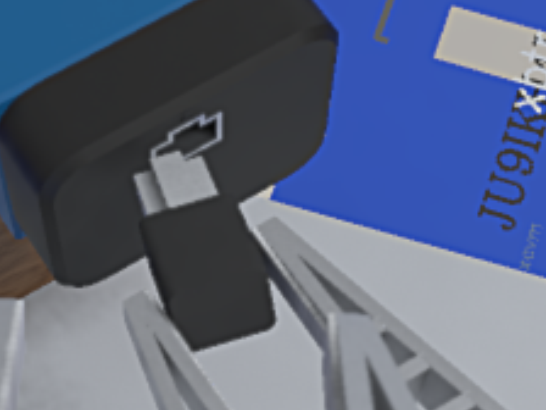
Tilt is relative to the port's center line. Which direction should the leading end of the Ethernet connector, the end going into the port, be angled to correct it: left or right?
left

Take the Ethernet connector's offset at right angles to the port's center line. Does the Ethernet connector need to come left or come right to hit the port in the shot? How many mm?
Right, 5.7 mm

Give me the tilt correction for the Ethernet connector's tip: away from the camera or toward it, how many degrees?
Toward the camera, 30°

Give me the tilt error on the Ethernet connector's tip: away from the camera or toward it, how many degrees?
Away from the camera, 30°

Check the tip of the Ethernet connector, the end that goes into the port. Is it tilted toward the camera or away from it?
Away from it
